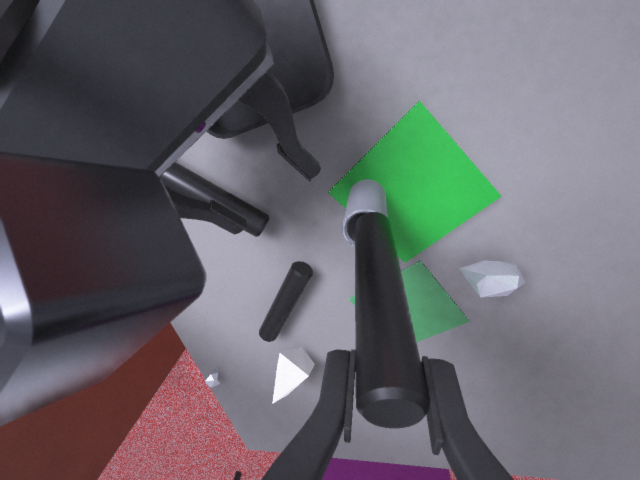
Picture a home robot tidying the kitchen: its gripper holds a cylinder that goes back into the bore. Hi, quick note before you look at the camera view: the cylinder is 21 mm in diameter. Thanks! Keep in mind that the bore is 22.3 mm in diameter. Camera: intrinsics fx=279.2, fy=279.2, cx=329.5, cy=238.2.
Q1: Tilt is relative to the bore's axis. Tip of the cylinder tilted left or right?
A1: Left

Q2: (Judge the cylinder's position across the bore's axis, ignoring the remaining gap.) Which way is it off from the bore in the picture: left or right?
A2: Right

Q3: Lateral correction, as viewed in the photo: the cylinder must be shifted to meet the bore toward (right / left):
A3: Left

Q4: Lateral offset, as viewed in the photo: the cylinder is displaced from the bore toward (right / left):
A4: Right

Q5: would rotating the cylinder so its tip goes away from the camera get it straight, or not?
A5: yes

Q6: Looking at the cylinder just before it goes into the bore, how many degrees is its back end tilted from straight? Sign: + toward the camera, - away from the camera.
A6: -2°

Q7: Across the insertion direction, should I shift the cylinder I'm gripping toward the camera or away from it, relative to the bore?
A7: I should shift it away from the camera.

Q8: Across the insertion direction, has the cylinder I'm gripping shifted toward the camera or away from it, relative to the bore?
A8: It has shifted toward the camera.
